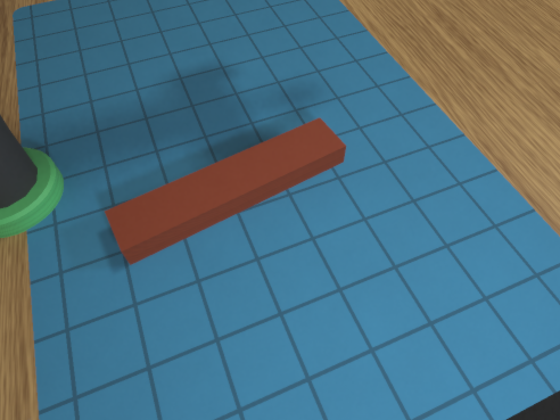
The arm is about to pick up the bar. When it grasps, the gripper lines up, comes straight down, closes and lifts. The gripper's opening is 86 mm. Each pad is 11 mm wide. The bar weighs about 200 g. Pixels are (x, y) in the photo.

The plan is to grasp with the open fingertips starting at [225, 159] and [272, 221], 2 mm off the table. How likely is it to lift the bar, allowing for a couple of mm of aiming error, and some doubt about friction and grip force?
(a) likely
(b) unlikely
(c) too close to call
a
